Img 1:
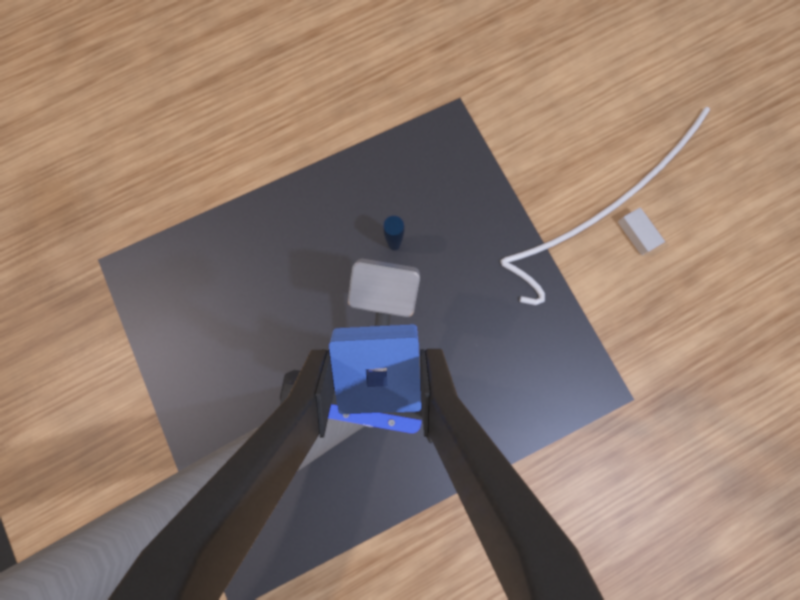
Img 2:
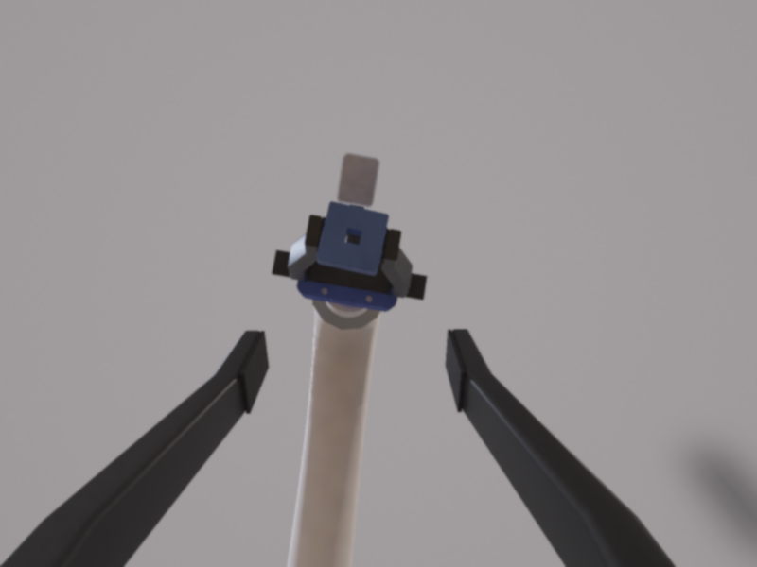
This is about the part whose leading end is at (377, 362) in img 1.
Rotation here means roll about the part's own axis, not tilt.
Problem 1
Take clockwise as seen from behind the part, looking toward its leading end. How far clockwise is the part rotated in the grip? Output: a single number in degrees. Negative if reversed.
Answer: -2.7
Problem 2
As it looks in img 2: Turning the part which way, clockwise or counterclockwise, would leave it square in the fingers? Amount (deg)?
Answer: counterclockwise, 2.7°
